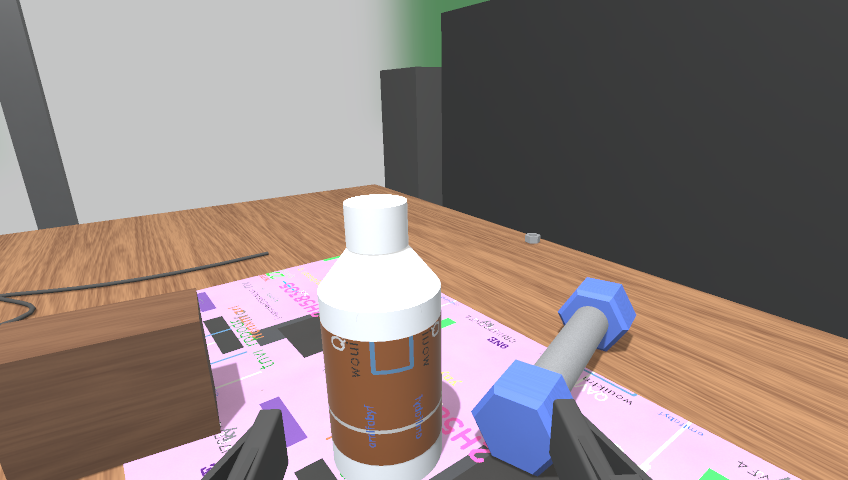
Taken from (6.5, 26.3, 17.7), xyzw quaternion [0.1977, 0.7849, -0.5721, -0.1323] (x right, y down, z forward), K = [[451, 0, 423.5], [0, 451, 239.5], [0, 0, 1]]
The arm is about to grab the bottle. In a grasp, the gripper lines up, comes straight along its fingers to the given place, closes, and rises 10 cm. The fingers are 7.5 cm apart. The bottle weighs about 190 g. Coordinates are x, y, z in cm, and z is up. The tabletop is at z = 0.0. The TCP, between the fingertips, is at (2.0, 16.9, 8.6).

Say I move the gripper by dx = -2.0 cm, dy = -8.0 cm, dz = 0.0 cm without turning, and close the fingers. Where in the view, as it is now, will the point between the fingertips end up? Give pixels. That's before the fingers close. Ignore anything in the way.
(377, 304)

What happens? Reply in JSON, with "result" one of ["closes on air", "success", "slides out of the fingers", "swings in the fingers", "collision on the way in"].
{"result": "success"}

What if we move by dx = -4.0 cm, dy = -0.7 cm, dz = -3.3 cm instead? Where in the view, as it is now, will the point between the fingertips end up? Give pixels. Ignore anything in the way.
(512, 456)
